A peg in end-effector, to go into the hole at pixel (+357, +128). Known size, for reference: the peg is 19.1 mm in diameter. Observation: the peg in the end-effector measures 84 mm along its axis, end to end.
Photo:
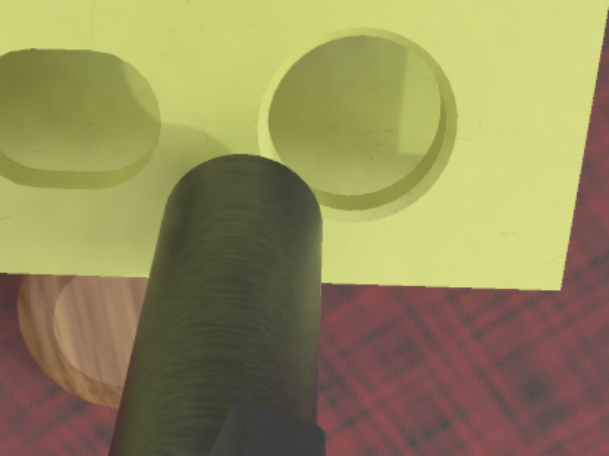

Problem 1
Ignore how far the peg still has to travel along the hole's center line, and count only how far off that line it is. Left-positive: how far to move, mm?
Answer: -14 mm

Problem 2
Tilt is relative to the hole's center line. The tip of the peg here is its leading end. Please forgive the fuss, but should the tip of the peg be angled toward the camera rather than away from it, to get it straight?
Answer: No

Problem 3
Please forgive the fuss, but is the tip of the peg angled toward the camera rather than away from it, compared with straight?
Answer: Yes

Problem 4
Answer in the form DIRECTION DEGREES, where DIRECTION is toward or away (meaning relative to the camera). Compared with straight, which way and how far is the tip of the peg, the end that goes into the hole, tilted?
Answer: toward 8

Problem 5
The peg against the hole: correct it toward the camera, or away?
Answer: toward the camera

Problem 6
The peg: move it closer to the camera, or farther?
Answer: Closer

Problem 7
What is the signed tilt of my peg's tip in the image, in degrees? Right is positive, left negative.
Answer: 4°
